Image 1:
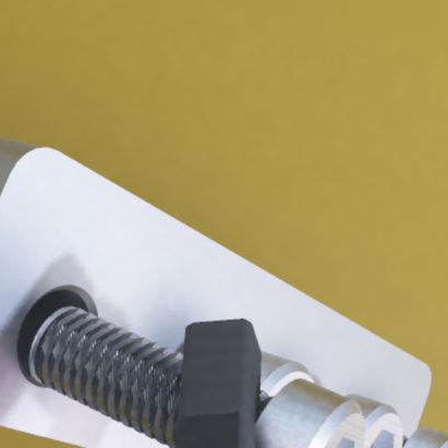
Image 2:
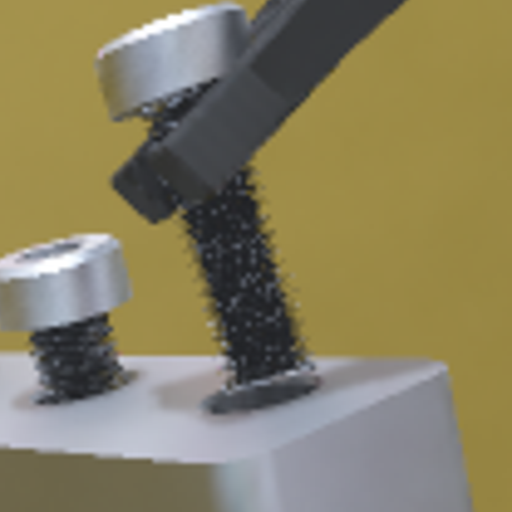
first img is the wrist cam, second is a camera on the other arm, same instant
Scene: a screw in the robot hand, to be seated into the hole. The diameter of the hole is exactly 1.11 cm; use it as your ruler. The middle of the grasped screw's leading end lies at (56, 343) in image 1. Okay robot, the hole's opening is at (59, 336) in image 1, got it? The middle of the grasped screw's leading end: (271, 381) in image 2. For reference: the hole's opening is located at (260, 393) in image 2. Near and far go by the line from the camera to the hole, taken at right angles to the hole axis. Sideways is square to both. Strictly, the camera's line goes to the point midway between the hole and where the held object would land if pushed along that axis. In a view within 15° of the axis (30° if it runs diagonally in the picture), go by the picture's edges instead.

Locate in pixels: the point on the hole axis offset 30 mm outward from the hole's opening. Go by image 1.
(253, 409)
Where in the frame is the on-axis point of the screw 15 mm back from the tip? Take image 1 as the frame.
(157, 391)
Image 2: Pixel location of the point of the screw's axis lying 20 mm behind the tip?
(216, 195)
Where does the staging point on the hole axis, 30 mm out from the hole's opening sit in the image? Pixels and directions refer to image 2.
(199, 108)
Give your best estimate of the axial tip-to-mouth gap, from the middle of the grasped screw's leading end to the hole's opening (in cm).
0.10
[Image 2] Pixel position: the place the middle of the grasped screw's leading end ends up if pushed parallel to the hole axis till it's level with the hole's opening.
(273, 391)
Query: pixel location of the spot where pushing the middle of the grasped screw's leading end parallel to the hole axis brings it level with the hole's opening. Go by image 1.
(50, 341)
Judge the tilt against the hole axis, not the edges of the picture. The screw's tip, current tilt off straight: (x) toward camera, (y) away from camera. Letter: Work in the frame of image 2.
x
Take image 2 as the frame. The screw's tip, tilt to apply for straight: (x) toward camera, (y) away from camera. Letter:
y
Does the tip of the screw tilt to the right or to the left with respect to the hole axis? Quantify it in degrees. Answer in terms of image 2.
4.5 degrees right
